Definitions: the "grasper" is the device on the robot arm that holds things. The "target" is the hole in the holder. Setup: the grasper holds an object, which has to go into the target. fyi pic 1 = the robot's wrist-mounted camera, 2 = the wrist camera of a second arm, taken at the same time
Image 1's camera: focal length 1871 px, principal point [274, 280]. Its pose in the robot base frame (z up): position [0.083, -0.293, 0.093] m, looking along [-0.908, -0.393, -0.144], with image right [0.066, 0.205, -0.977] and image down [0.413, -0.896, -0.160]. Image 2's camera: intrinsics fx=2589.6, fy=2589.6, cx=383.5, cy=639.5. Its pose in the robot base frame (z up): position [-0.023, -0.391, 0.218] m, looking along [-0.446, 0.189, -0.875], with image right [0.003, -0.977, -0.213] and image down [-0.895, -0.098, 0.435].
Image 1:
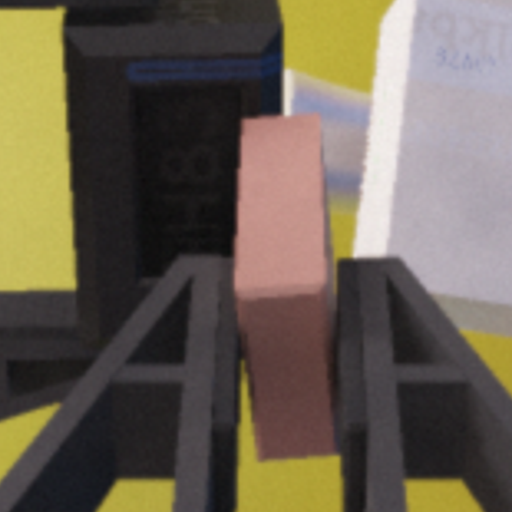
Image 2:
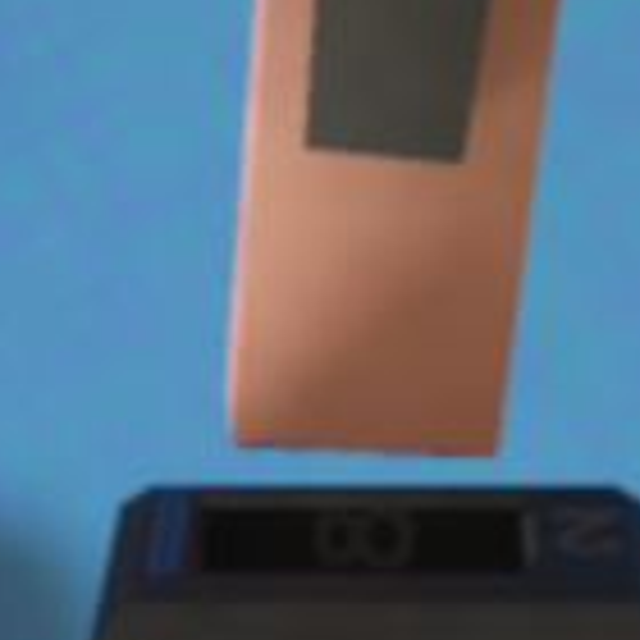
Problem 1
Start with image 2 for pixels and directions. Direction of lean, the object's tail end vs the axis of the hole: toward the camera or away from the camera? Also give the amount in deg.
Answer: Toward, 3.4 deg
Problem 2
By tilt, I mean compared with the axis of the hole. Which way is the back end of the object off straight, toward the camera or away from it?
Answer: Toward the camera, by 3.4°.
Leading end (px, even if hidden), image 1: [289, 192]
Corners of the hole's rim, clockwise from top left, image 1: [134, 92], [240, 90], [243, 277], [142, 280]
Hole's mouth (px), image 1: [190, 187]
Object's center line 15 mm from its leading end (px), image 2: [383, 210]
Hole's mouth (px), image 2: [363, 532]
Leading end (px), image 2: [359, 431]
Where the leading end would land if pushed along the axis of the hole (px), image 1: [288, 182]
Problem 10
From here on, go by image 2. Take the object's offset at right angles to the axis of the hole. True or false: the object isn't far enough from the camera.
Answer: False
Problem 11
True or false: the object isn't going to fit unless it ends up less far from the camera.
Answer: True
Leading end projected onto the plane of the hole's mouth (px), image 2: [360, 469]
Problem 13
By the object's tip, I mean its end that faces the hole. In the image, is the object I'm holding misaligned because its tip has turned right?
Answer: No
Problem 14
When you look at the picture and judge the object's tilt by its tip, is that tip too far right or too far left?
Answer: The tip is too far left.
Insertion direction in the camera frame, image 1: [-0.05, -0.41, 0.91]
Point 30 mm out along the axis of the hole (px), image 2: [361, 45]
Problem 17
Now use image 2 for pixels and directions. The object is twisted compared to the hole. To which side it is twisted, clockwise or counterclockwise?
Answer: Counterclockwise
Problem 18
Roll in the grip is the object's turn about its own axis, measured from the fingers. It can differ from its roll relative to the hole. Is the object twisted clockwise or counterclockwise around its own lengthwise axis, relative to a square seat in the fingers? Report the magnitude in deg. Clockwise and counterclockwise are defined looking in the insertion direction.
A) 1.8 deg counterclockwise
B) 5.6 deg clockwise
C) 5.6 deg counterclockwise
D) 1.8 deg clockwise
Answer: C
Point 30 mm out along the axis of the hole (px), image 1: [193, 318]
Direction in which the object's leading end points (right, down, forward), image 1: [0.01, -0.50, 0.87]
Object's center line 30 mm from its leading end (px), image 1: [290, 358]
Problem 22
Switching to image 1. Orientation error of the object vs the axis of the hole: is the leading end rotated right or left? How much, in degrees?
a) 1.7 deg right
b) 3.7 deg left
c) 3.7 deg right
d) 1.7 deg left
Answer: c
